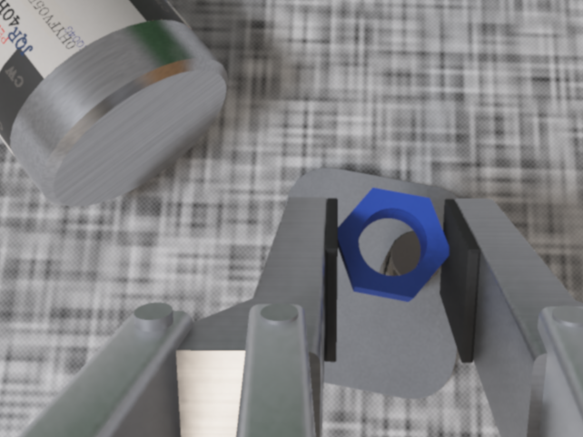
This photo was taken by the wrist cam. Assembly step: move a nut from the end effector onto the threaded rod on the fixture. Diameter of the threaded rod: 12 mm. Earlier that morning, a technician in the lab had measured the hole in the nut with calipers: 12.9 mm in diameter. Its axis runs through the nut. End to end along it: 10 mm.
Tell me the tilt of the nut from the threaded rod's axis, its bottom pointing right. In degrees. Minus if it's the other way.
0
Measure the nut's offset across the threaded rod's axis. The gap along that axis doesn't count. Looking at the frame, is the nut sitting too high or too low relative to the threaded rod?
Too low
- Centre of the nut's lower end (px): (388, 249)
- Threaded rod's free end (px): (416, 255)
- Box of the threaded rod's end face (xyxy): [390, 230, 442, 281]
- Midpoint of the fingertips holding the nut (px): (389, 246)
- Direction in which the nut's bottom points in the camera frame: [-0.01, 0.27, 0.96]
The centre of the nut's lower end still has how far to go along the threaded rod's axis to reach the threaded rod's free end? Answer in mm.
Can't tell exactly from nearly end-on: roughly 8 to 25 mm. A side view would settle it.
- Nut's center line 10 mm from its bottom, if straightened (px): (393, 241)
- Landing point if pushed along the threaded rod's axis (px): (383, 259)
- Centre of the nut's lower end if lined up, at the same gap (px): (424, 246)
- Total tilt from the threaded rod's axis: 0°
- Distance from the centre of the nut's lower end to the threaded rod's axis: 7.3 mm
